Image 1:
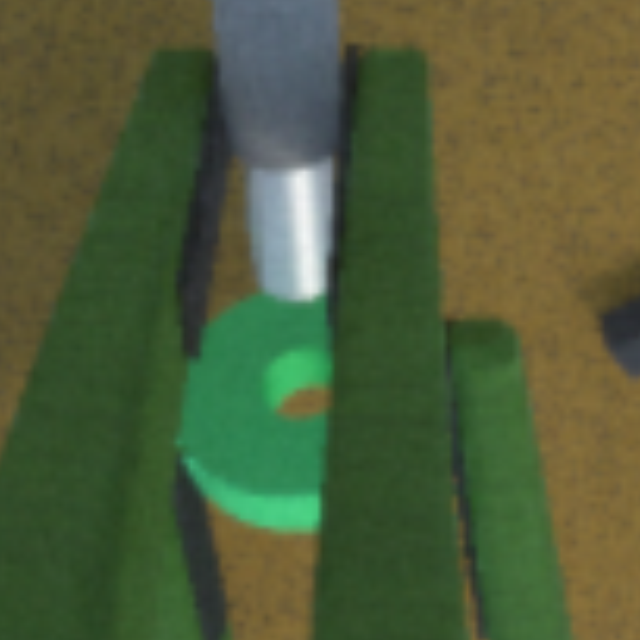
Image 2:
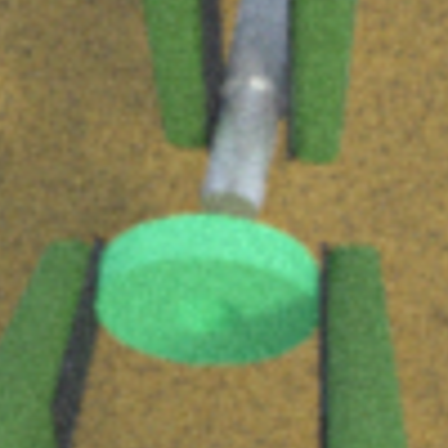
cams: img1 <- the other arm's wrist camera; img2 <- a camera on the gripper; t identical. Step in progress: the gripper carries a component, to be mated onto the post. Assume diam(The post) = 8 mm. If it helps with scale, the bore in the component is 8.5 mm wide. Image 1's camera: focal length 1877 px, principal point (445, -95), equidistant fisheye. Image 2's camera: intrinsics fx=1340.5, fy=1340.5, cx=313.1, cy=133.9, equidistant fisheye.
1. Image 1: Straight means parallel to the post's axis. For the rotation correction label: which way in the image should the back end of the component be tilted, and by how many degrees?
Left, 8°
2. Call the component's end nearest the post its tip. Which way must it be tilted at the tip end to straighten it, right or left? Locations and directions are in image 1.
right
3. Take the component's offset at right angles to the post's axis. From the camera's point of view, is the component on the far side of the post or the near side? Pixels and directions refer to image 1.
The near side
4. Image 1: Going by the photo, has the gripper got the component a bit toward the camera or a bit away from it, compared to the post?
A bit toward the camera, 4 mm.
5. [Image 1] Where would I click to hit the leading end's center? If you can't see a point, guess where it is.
(303, 382)
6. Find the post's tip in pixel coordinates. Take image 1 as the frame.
(296, 267)
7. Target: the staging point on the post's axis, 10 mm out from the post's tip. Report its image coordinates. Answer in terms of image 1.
(302, 334)
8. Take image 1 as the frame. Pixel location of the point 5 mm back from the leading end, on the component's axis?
(313, 413)
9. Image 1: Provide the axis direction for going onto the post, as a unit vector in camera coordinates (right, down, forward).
[0.00, -0.79, -0.62]
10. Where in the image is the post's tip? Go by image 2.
(229, 208)
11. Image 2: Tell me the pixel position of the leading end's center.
(210, 274)
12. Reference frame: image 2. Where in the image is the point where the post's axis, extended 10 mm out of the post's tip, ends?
(214, 273)
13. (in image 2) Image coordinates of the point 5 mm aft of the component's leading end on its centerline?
(208, 309)
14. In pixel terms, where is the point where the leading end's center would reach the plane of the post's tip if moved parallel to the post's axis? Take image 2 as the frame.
(229, 191)
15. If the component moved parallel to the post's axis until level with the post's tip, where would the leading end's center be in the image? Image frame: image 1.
(296, 299)
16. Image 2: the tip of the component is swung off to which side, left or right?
left
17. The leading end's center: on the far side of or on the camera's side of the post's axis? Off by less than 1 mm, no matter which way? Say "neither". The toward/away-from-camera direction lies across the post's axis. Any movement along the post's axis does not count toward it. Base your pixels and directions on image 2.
camera's side
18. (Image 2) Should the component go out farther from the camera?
Yes
